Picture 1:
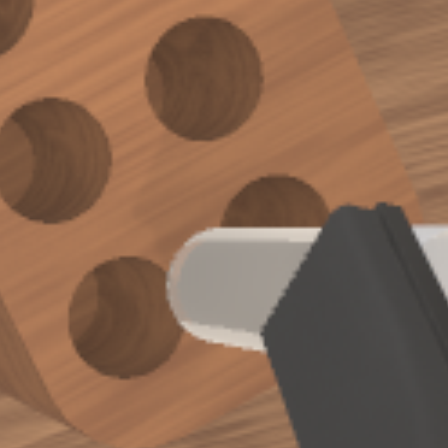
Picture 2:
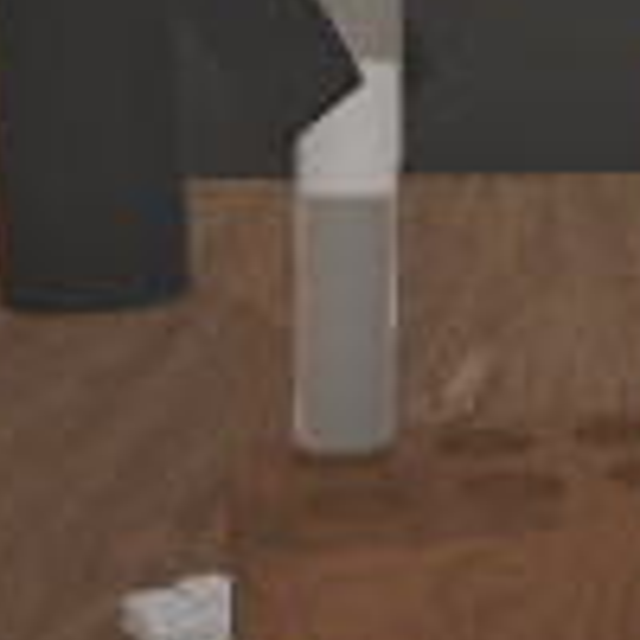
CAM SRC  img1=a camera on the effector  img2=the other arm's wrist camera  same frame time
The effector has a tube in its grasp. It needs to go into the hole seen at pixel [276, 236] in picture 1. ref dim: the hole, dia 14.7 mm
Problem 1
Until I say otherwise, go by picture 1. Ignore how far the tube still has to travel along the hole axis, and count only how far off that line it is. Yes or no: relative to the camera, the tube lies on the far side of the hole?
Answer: No
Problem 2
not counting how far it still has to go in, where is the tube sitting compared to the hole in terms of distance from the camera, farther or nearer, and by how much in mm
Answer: nearer, 8.6 mm
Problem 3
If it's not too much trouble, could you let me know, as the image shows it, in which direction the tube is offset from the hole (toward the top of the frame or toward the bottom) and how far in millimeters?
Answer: Toward the bottom of the frame, 6.6 mm
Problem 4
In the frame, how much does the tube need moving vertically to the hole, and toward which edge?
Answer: 6.6 mm, toward the top edge
